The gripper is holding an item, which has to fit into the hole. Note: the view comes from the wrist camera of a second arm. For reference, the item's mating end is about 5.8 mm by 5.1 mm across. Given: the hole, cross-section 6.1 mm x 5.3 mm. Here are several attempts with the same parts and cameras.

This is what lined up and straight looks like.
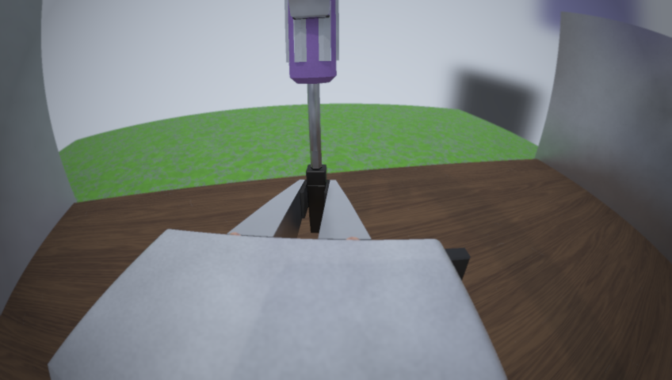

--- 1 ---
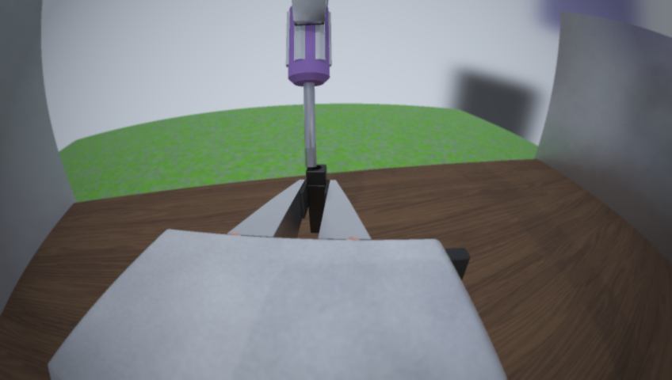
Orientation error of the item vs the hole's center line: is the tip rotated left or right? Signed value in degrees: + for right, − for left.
-1
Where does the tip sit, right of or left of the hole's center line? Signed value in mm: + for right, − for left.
-2.8
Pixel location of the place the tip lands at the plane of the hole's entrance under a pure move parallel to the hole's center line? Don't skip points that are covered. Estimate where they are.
(311,168)

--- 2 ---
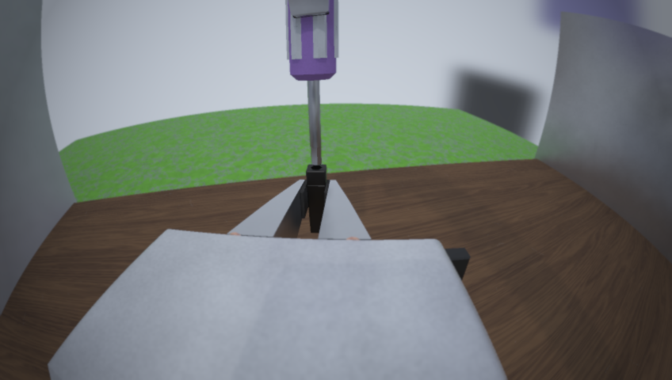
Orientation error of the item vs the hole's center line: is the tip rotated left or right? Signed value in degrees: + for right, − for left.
0
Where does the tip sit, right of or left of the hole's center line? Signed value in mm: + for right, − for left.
0.1
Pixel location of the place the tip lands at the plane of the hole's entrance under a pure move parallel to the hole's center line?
(316,166)

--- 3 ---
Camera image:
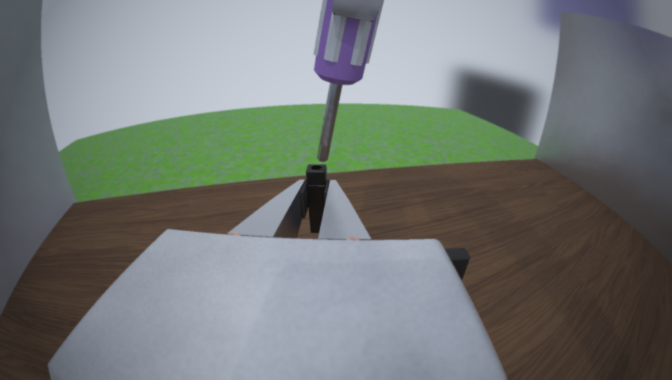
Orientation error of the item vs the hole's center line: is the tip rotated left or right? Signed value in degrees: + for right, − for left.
-10
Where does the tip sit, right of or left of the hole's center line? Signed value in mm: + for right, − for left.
3.2
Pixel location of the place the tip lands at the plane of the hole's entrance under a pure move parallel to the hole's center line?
(322,164)

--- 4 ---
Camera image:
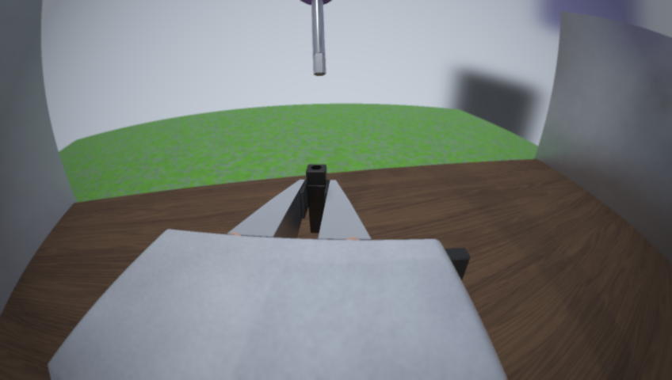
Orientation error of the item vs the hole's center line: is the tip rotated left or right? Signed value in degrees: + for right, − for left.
1
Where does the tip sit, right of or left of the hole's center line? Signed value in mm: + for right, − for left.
3.1
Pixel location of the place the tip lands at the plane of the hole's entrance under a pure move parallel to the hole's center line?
(322,167)

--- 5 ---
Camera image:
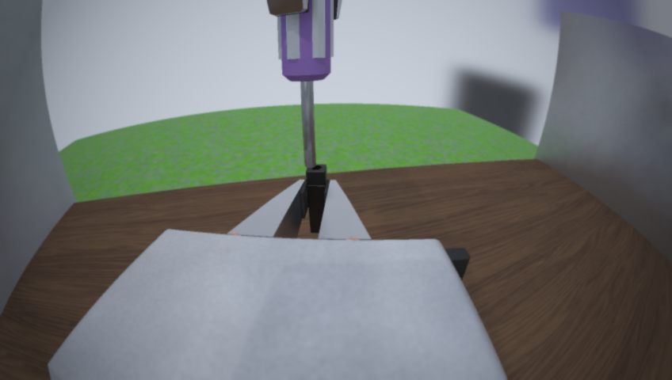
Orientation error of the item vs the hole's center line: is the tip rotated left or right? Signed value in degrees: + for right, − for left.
0
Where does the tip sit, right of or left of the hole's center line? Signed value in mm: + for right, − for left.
-3.1
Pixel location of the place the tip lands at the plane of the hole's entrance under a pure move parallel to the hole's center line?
(310,169)

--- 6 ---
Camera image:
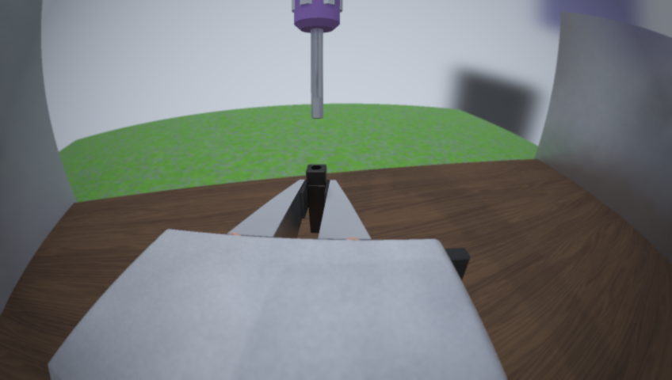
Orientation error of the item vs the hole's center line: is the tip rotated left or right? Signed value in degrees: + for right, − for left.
-1
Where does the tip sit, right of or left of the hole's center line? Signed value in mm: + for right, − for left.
1.4
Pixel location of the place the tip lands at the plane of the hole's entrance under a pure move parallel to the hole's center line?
(319,167)

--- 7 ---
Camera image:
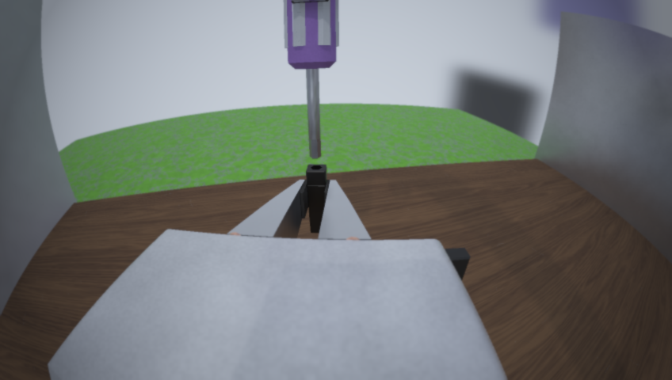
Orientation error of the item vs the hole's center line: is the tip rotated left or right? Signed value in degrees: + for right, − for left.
0
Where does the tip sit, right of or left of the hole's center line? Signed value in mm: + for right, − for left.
-0.2
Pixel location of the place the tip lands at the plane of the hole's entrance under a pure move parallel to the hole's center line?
(316,169)
